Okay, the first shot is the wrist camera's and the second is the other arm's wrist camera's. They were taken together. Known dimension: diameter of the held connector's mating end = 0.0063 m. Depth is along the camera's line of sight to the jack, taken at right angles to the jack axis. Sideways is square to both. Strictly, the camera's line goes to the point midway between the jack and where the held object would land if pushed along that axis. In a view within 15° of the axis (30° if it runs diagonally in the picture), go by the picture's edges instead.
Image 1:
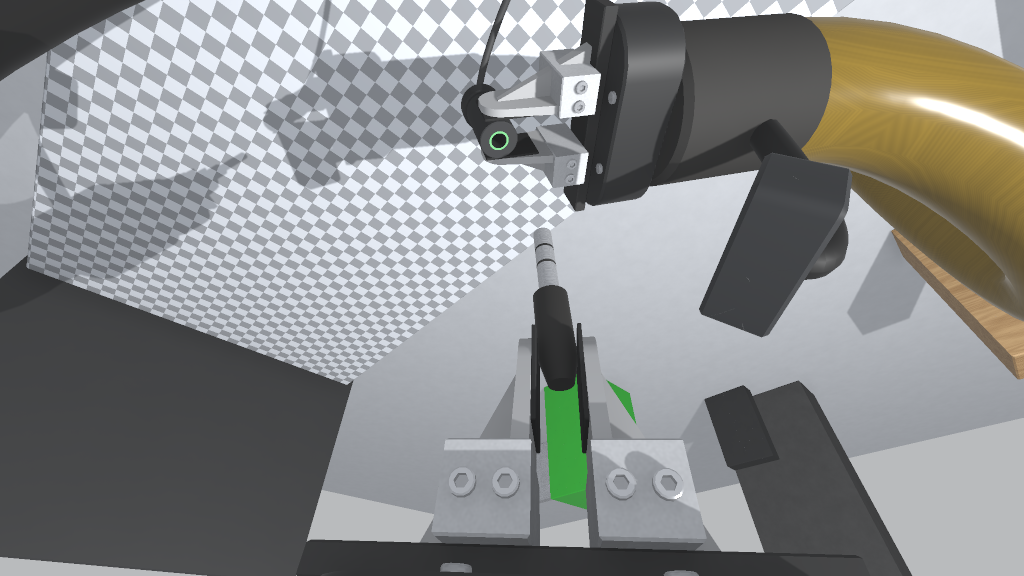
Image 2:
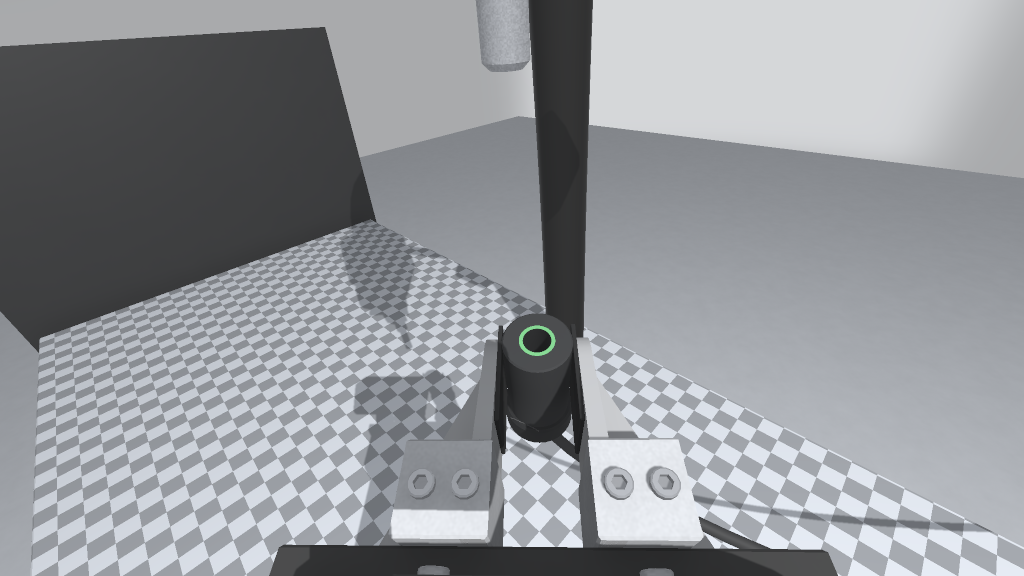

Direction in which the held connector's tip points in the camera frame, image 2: [0.06, 0.82, 0.57]
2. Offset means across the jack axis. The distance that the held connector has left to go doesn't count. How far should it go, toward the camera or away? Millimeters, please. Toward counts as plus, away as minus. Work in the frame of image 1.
+2.8 mm
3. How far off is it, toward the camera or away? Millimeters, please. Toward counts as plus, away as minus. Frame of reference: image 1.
-2.8 mm
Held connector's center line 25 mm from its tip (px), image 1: (548, 284)
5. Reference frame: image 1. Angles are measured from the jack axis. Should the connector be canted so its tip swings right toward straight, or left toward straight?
Left
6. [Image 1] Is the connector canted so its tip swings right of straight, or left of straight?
Right
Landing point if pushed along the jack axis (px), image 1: (499, 147)
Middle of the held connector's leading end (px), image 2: (506, 69)
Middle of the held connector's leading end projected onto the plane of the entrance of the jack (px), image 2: (524, 341)
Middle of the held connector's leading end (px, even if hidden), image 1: (542, 232)
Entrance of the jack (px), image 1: (499, 140)
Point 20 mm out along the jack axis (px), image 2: (535, 285)
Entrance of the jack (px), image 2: (537, 340)
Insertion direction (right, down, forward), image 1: [-0.26, -0.71, 0.65]
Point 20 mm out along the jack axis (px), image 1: (510, 163)
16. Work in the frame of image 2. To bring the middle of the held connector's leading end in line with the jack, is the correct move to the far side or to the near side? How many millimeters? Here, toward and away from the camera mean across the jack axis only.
0.1 mm to the far side
